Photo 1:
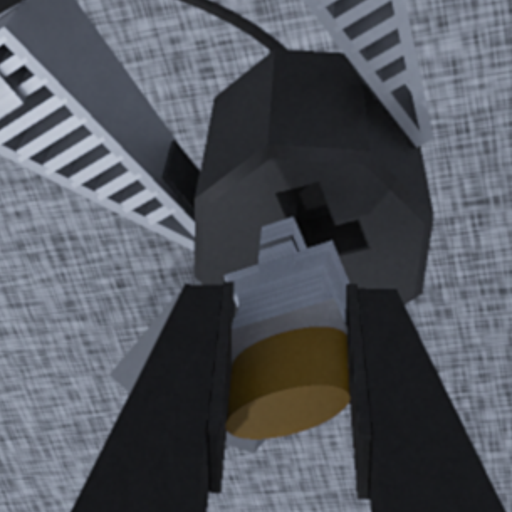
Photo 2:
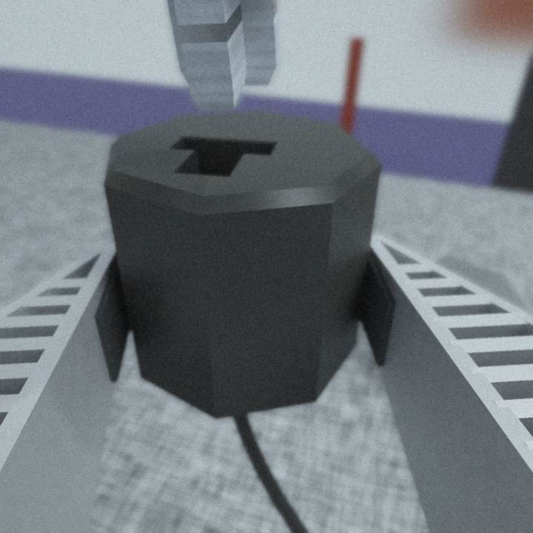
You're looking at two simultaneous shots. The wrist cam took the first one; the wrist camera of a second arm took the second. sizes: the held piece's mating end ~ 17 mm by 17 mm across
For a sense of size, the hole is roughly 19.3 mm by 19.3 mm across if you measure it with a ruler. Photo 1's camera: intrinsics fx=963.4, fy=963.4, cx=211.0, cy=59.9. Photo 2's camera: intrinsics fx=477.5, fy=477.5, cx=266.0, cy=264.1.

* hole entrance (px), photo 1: (311, 223)
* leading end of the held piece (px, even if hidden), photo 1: (292, 250)
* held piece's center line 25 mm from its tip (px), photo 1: (290, 317)
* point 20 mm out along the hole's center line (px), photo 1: (312, 283)
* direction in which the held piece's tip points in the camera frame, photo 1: [0.10, -0.30, 0.95]
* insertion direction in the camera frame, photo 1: [0.09, -0.44, 0.89]
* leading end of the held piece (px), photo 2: (225, 93)
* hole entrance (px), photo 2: (216, 155)
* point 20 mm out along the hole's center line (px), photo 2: (210, 38)
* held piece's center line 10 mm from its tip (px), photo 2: (217, 29)
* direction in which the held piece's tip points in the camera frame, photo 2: [0.07, 0.76, 0.64]
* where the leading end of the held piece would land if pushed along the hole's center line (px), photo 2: (228, 162)
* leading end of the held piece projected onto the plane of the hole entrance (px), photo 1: (293, 215)
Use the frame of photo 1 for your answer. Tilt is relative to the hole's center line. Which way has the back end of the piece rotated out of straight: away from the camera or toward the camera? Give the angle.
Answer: Toward the camera, 9°
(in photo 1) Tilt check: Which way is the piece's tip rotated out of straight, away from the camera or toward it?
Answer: The tip is rotated 9° away from the camera.
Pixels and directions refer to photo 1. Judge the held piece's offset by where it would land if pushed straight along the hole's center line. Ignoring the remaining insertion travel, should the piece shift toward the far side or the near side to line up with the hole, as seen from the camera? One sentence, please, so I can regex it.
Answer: It should shift toward the far side.
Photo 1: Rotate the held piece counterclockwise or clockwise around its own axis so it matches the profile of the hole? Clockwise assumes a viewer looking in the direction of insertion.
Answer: clockwise
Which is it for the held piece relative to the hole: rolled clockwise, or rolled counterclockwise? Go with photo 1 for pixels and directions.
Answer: counterclockwise
